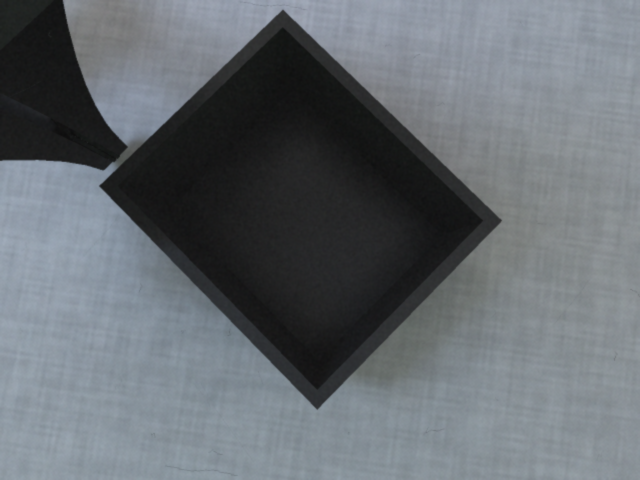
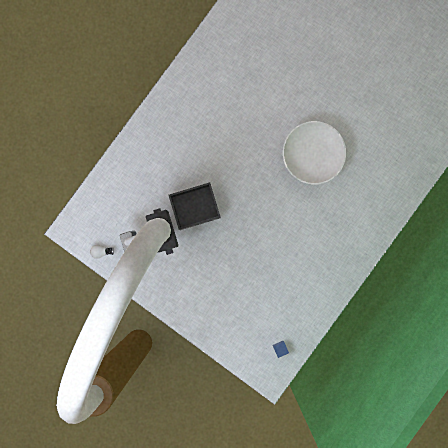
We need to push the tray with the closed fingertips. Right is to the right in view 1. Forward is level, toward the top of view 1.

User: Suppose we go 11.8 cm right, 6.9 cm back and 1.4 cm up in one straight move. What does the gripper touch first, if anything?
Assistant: The tray
